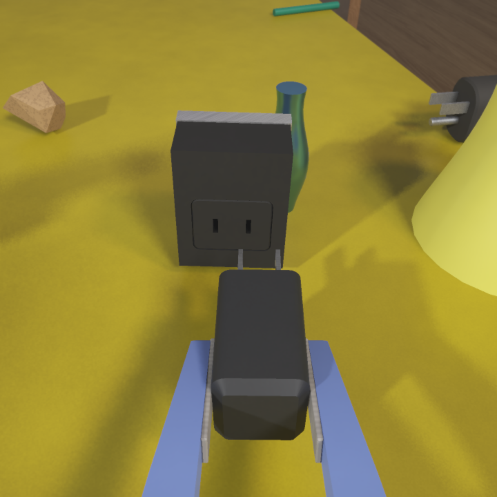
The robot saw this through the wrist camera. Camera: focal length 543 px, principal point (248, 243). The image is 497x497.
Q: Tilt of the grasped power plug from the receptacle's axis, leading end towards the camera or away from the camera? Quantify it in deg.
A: towards, 1°

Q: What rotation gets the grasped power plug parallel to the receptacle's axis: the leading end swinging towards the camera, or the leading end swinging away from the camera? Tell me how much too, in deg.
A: away, 1°

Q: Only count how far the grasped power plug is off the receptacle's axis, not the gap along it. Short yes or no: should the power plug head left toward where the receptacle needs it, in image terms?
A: Yes

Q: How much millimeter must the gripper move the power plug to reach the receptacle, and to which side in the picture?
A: 10.2 mm to the left

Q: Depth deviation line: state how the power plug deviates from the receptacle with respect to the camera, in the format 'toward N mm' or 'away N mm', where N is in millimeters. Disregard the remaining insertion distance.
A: toward 6.1 mm

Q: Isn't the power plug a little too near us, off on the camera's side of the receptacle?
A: Yes

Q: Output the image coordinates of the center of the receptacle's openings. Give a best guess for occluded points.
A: (231, 226)

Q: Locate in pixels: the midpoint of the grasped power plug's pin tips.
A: (259, 255)

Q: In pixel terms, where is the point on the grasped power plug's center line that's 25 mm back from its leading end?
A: (259, 309)

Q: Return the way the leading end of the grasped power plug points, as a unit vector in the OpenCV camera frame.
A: [0.01, -0.66, 0.75]

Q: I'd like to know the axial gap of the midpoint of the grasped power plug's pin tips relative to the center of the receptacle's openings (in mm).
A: 23.3 mm

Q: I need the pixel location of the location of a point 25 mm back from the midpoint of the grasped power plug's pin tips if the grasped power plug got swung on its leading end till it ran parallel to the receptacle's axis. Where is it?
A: (259, 309)

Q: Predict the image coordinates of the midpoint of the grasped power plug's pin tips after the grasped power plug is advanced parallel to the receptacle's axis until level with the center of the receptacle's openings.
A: (259, 214)
